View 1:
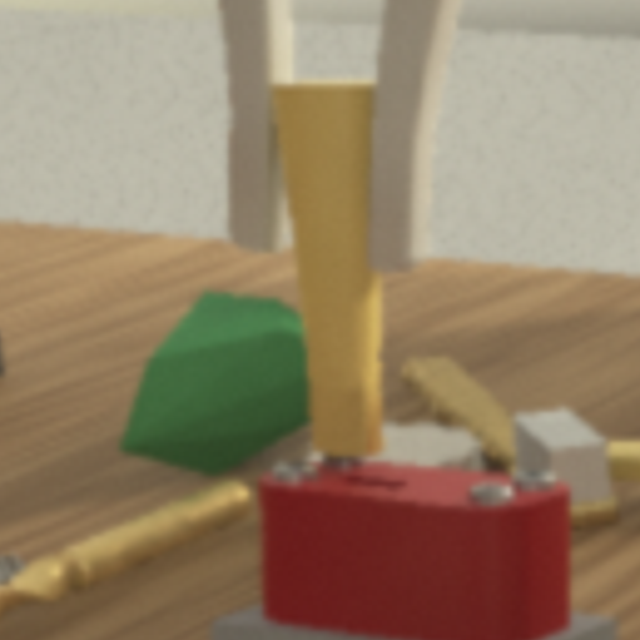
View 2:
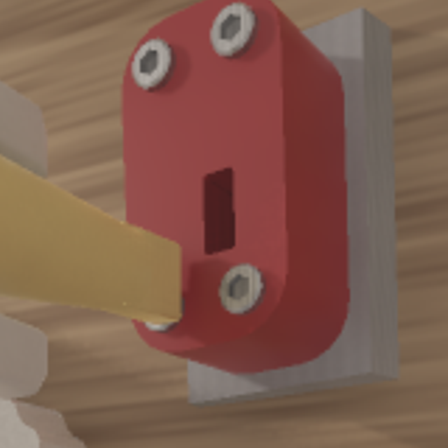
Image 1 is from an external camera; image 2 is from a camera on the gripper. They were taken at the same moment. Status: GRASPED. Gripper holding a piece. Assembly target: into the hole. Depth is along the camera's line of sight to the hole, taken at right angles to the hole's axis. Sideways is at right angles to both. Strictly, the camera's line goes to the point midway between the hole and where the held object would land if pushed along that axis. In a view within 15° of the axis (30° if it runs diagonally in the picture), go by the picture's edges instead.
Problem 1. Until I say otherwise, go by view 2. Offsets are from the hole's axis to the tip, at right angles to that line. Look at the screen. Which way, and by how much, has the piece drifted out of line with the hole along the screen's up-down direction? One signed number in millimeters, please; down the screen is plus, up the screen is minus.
+10.0 mm
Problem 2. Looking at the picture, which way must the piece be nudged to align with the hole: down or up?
Up
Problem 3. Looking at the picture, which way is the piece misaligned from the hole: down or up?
Down
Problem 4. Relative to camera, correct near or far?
Near
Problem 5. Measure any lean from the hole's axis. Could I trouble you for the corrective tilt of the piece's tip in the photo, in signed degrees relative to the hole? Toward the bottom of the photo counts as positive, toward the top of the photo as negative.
+2°
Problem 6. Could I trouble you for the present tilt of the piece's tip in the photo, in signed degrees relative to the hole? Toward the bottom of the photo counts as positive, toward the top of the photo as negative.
-2°
